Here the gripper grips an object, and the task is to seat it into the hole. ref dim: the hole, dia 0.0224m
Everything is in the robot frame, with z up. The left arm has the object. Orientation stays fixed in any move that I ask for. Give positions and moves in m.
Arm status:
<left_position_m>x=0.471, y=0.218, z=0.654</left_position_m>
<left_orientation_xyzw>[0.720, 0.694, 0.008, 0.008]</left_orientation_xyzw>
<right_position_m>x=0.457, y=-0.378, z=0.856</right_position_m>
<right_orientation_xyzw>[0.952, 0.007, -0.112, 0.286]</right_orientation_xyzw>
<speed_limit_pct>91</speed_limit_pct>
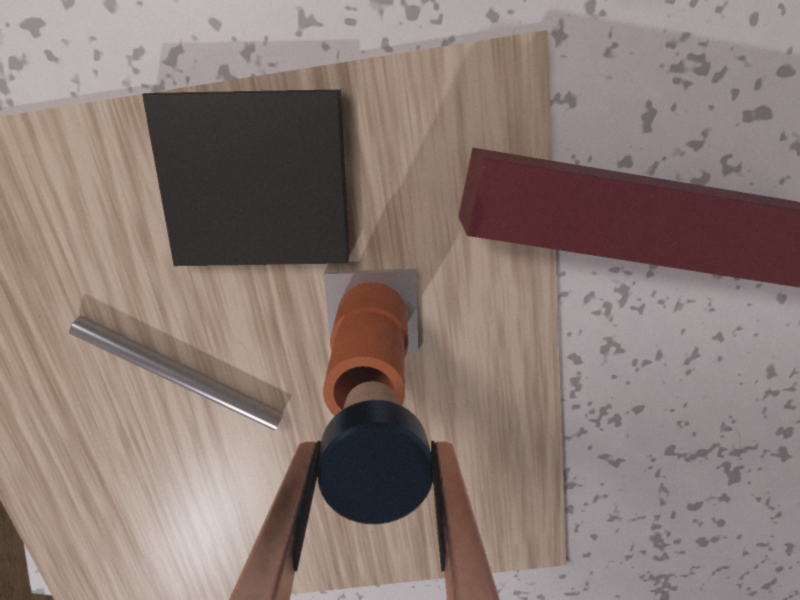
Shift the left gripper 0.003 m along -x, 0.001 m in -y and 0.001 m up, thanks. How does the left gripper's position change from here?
x=-0.003, y=-0.001, z=0.001

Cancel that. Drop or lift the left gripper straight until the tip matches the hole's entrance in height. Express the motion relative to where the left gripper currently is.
x=0.000, y=0.000, z=-0.019
